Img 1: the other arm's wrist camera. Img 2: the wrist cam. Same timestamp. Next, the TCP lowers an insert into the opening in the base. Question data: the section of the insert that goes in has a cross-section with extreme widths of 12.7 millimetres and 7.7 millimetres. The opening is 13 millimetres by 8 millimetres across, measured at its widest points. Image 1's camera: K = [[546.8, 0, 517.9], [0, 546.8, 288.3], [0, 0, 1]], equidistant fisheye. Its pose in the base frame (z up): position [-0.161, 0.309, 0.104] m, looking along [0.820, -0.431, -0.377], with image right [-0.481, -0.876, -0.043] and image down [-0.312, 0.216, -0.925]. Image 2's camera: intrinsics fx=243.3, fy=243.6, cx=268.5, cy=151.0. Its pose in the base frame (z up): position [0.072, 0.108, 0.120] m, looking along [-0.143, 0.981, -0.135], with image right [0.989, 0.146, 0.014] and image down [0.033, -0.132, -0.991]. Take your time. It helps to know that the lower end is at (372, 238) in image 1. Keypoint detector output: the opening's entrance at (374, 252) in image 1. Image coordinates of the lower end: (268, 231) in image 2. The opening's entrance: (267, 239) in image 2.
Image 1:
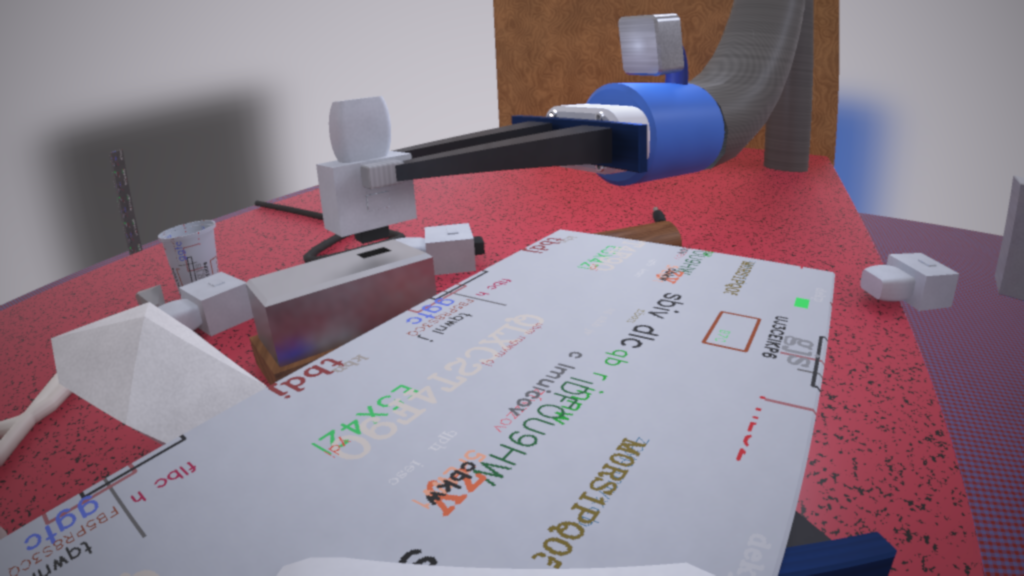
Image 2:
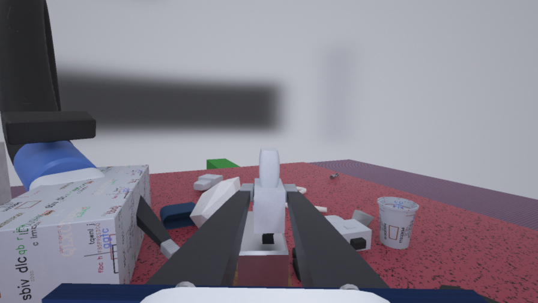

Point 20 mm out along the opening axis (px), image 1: (367, 205)
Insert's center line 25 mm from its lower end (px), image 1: (365, 178)
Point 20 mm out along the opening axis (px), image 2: (268, 211)
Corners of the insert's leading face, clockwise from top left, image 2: (262, 227), (272, 227), (273, 235), (263, 235)
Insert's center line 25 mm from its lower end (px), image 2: (268, 195)
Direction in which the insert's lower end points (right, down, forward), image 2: [-0.01, 0.99, 0.14]
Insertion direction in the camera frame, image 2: [-0.01, 0.99, 0.14]
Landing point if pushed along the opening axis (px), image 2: (267, 239)
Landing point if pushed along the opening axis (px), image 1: (374, 252)
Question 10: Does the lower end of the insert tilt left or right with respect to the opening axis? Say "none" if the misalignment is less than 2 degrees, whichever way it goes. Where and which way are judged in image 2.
none
